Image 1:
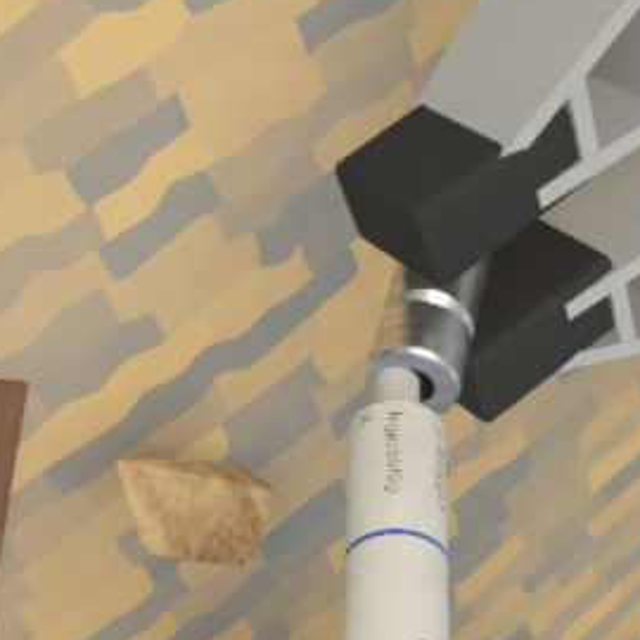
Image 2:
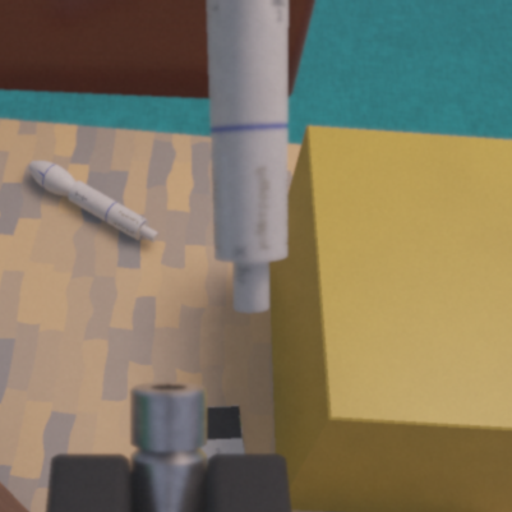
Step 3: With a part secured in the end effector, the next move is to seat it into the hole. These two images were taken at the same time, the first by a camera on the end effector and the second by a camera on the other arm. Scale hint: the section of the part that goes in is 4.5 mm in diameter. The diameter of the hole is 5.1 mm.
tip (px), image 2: (251, 308)
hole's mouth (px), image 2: (168, 387)
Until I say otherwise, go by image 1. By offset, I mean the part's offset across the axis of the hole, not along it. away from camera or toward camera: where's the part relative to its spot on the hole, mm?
toward camera, 11.2 mm
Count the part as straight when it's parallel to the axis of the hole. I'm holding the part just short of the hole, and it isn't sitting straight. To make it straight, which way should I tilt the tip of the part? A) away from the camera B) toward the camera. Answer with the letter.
B
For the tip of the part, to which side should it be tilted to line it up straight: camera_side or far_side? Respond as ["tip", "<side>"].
["tip", "camera_side"]
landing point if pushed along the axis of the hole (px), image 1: (416, 307)
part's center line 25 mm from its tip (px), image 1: (396, 591)
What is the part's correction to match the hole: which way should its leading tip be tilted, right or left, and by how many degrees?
Right, 11 degrees
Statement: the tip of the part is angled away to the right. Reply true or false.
false
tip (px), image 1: (396, 382)
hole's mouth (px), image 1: (412, 385)
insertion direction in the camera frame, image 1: [0.19, -0.82, 0.54]
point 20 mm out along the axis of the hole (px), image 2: (168, 238)
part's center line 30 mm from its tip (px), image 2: (247, 54)
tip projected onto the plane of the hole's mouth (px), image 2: (249, 391)
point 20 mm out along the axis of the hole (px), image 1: (375, 527)
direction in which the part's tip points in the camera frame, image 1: [0.00, -0.83, 0.55]
